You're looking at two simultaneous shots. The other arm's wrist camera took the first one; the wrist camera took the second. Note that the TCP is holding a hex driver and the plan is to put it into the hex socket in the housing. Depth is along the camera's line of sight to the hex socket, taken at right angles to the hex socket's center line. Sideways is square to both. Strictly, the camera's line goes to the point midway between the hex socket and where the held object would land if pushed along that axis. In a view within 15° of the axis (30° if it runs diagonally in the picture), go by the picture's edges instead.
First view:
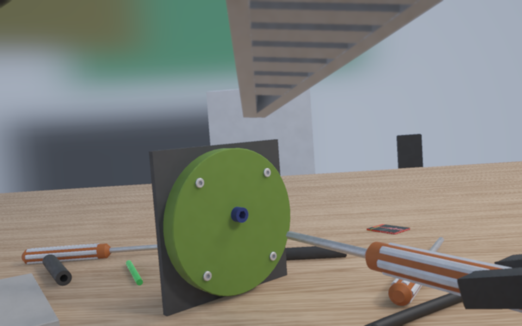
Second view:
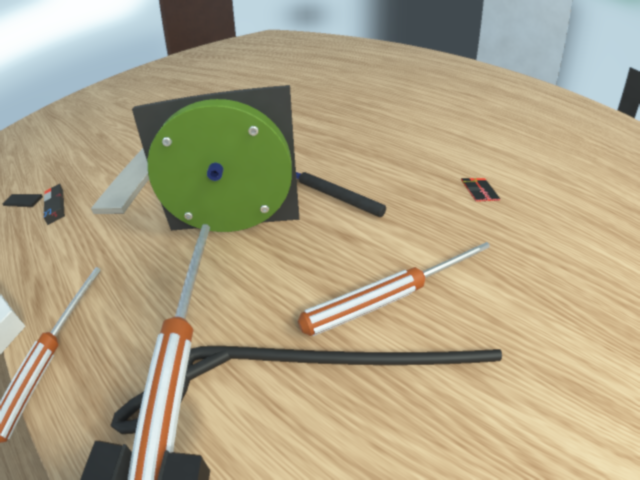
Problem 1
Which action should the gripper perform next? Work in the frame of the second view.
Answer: Swing the hex driver's rear end 3° right and 3° closer to the camera, pivoting on its tip. Shift the hex driver 3.1 mm left and 6.6 mm closer to the camera. Then push it straight in.
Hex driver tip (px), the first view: (288, 234)
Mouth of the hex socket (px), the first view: (242, 215)
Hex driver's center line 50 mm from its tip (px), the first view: (358, 251)
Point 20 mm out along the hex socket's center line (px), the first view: (263, 218)
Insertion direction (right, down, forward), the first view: [-0.65, -0.01, 0.76]
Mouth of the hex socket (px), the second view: (214, 174)
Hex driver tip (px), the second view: (205, 227)
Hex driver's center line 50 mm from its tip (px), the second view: (183, 306)
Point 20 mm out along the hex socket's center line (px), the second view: (208, 193)
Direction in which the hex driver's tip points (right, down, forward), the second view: [-0.04, -0.68, 0.73]
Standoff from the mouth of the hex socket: 40.2 mm
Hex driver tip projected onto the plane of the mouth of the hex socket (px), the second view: (216, 184)
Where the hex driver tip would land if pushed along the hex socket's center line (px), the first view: (243, 226)
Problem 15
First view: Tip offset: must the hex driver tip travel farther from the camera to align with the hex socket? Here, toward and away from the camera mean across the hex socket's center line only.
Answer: No
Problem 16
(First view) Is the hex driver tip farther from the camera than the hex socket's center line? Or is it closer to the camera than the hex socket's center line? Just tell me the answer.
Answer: Farther
